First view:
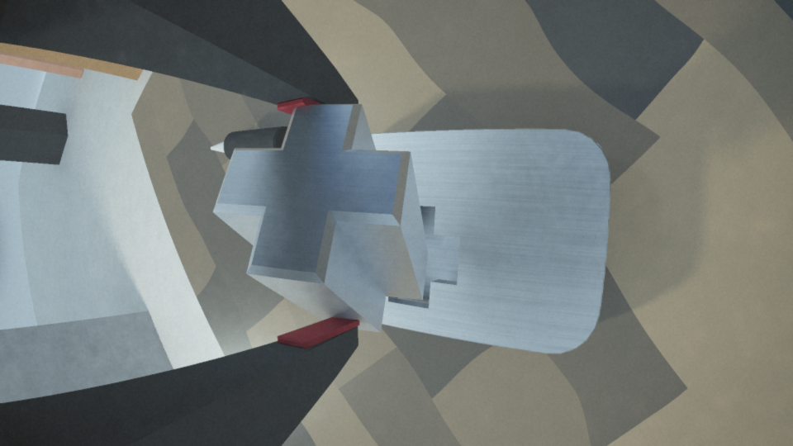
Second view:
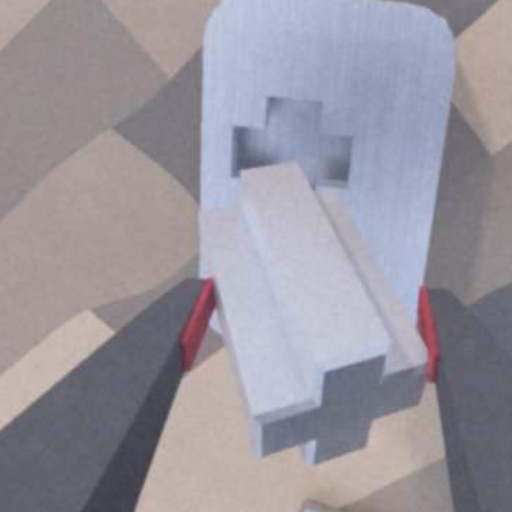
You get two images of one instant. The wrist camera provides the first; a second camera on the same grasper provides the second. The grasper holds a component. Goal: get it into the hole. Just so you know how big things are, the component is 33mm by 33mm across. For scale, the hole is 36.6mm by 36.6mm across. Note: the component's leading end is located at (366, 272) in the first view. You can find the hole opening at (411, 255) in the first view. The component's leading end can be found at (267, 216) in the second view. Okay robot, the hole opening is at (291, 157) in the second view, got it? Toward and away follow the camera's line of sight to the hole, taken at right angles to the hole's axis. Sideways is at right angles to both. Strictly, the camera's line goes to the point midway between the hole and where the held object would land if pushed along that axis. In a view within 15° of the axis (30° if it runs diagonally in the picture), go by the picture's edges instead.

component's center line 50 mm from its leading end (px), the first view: (308, 186)
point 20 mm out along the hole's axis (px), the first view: (382, 260)
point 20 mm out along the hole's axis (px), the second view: (282, 179)
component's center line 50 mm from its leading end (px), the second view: (341, 400)
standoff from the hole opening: 35.9 mm
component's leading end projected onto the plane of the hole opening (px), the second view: (284, 170)
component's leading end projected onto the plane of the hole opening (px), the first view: (421, 261)

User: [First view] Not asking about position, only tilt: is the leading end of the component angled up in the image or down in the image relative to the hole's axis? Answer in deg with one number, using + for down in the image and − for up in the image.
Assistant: 19

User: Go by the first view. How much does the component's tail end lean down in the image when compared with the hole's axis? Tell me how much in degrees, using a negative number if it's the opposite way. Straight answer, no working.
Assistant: -19

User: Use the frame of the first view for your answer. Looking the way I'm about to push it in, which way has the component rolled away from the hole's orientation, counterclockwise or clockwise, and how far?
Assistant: Counterclockwise, 4°.

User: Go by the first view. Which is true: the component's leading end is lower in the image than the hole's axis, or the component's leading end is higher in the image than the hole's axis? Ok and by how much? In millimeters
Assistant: lower, 2.7 mm

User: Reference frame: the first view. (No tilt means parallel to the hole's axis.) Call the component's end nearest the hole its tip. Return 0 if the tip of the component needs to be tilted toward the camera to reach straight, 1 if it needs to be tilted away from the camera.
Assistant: 0

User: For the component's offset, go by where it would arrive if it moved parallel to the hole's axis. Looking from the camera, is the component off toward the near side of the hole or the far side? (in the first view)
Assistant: Near side

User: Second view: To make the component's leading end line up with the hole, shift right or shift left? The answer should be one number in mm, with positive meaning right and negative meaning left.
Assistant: 0.4

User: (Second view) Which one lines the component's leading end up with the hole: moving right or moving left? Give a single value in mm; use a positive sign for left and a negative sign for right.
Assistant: -0.4
